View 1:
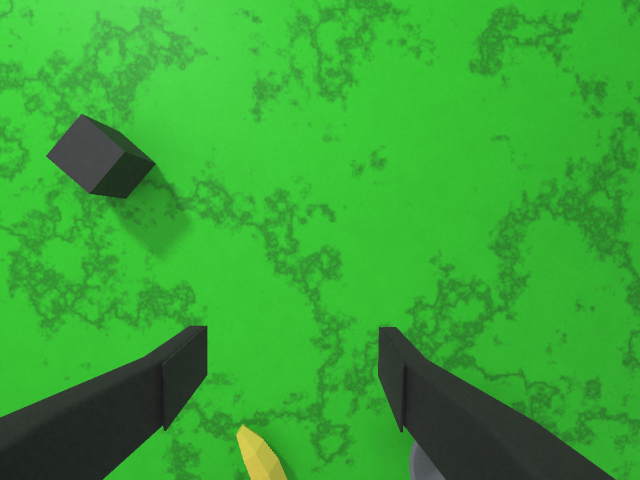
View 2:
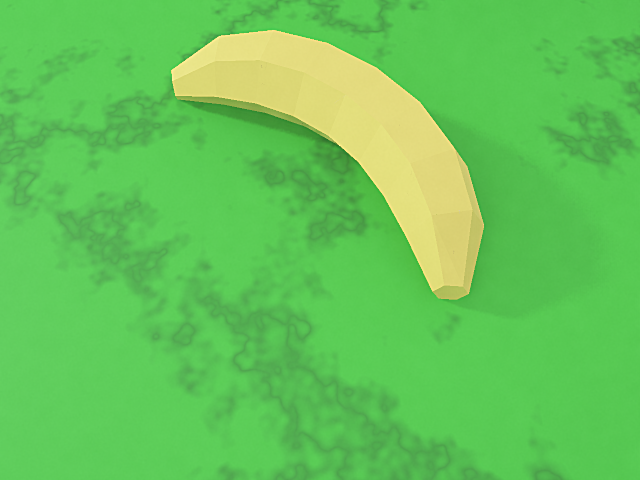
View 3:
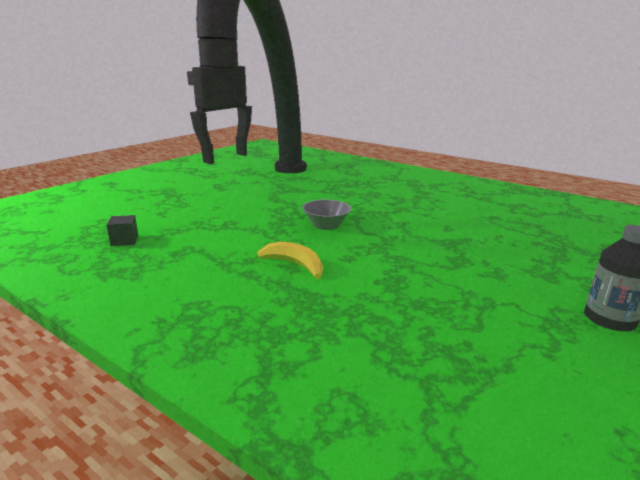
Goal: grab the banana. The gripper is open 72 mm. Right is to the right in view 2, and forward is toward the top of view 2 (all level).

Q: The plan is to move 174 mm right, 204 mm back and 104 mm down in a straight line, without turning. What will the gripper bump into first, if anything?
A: Nothing
